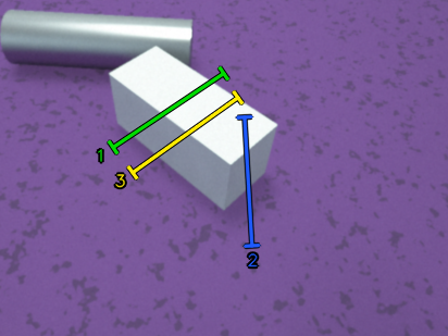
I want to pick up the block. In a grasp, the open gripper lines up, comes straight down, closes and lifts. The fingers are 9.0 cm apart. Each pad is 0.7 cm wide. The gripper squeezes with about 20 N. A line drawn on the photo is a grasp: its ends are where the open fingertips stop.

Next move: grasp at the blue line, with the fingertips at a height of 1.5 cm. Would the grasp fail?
Yes.
